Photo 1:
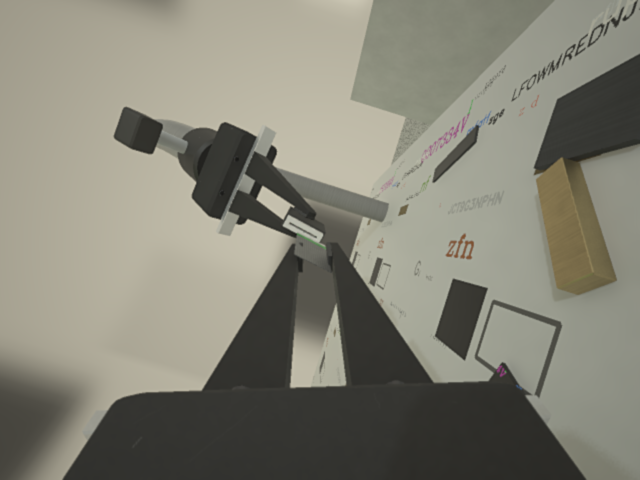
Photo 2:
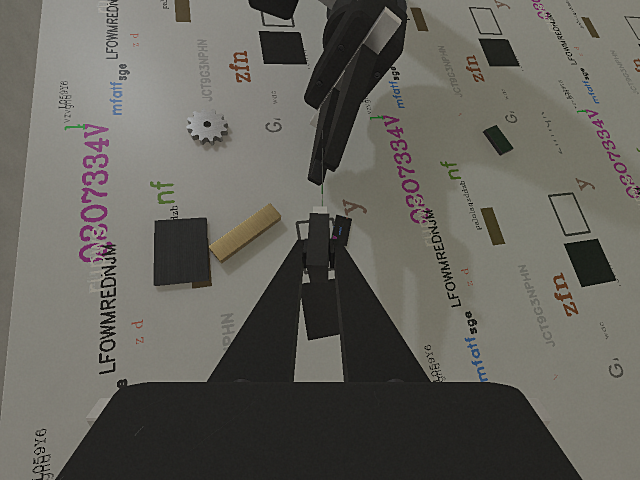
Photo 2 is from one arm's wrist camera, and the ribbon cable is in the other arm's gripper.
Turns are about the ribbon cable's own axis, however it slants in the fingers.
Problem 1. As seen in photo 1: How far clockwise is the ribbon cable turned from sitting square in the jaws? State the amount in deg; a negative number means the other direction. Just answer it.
29.6

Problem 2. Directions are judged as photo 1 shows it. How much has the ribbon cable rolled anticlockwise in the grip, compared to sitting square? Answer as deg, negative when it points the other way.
-29.6

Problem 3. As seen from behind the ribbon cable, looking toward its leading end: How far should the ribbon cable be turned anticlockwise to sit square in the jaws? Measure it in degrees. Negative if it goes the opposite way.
29.6

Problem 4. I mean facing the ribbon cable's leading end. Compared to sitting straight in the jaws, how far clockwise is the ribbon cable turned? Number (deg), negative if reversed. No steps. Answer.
-29.6
